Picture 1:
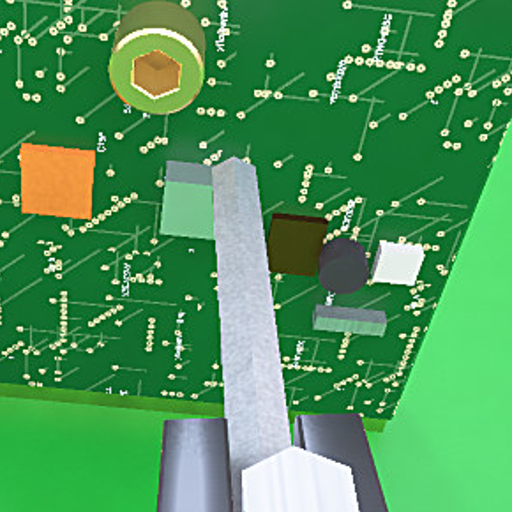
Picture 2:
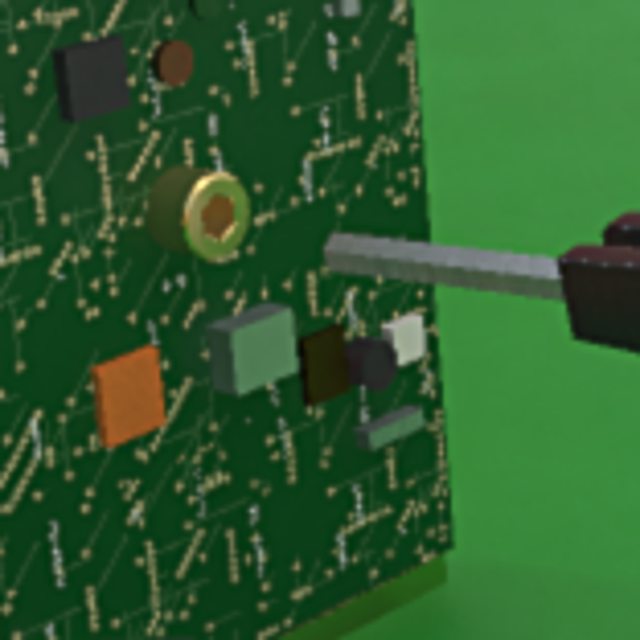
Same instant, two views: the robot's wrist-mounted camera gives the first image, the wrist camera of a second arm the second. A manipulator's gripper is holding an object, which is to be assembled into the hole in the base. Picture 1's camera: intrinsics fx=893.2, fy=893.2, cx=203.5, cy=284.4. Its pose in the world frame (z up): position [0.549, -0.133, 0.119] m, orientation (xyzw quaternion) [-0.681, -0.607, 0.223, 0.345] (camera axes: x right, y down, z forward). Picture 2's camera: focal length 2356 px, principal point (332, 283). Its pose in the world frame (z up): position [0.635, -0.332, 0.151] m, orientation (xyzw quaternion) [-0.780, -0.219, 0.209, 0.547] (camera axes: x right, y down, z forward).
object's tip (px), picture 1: (233, 176)
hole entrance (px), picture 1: (156, 74)
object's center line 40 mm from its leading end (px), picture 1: (259, 465)
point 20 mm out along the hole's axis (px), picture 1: (142, 177)
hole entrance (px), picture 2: (218, 217)
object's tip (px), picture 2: (336, 252)
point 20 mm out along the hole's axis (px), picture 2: (332, 243)
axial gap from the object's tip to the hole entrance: 1.0 cm
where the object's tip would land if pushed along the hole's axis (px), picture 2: (279, 239)
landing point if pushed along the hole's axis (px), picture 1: (233, 125)

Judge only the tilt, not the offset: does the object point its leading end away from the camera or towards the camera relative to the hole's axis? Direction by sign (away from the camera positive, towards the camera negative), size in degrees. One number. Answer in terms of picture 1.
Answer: +4

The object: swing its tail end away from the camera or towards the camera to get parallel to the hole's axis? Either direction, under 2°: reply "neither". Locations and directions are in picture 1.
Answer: away

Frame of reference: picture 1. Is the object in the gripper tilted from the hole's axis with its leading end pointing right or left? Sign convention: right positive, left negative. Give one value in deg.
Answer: -3

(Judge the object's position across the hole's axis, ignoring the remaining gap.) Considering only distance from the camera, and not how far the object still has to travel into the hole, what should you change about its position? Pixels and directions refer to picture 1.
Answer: Move it closer to the camera

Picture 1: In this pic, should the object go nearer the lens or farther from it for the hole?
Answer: Nearer

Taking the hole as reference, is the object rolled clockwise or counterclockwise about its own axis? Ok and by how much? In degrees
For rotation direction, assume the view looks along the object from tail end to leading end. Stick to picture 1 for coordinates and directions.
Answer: counterclockwise, 8°

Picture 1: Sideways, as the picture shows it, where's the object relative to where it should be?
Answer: Too far right

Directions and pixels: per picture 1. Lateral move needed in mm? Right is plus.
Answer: -9 mm
